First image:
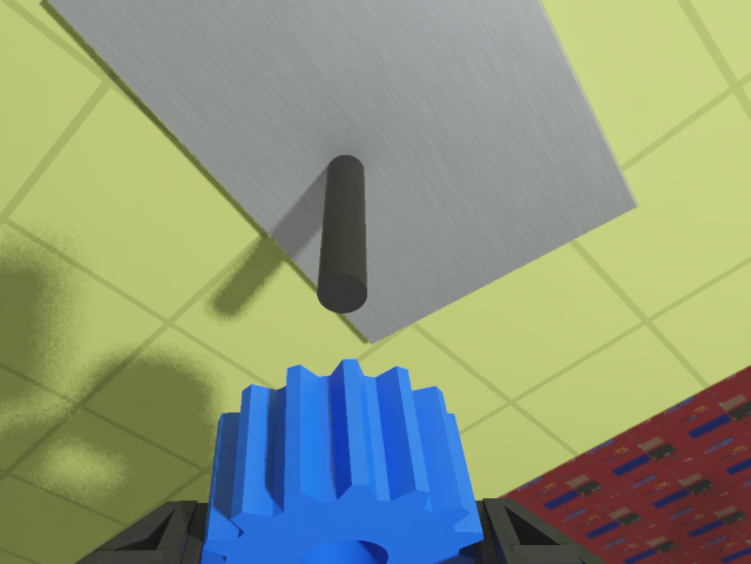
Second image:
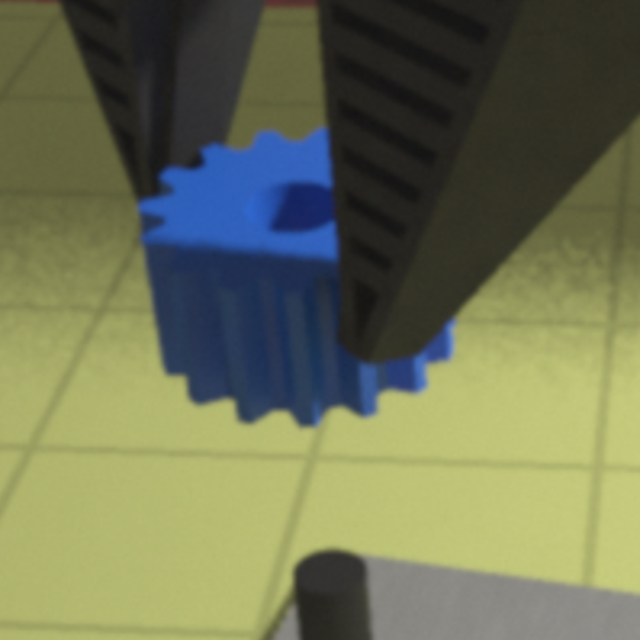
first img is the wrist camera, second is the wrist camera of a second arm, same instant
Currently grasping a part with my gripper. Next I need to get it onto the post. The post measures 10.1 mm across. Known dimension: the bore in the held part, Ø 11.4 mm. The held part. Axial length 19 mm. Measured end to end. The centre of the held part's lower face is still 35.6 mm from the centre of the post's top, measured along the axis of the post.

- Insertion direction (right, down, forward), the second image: [0.00, 0.80, 0.59]
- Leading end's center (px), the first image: [337, 439]
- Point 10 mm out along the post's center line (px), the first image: [341, 327]
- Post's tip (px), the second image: [329, 570]
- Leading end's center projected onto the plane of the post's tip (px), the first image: [342, 294]
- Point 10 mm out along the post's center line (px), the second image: [324, 509]
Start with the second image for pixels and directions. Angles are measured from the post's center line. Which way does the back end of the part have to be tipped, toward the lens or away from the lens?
Away from the lens
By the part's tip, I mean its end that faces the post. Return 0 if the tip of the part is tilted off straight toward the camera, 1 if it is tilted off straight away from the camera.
1
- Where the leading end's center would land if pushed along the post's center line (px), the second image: [329, 570]
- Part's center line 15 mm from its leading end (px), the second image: [297, 233]
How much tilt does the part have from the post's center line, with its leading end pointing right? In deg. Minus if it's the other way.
0.8
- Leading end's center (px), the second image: [308, 337]
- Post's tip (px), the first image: [342, 294]
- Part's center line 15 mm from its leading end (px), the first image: [343, 534]
